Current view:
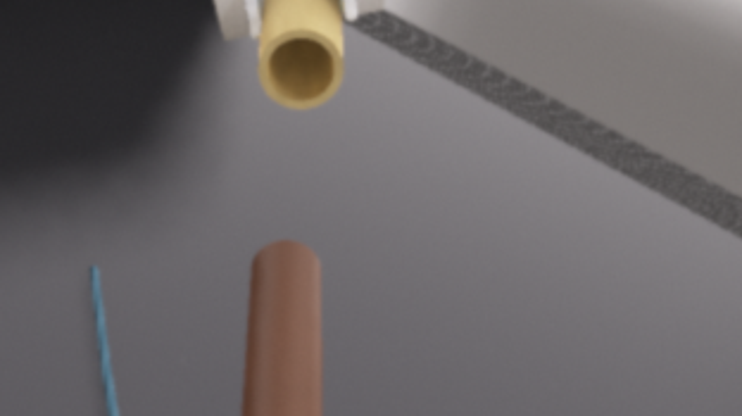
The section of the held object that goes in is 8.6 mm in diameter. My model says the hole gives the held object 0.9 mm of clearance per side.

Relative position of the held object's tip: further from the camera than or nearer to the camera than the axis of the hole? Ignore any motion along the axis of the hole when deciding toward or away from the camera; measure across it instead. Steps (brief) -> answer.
Leading end at (285, 268), hole at (300, 69)
Gap along the axis ≈ 53.2 mm
Pushed straight in, it lands at (290, 91)
Its miss has a component of 21.8 px further from the camera
Scale that way ≈ 6.04 px/mm
Offset = 21.8 / 6.04 = 3.6 mm
Final answer: further
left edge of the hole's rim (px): (267, 69)
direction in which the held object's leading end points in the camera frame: [0.05, -0.57, 0.82]
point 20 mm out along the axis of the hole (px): (300, 126)
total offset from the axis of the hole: 3.9 mm
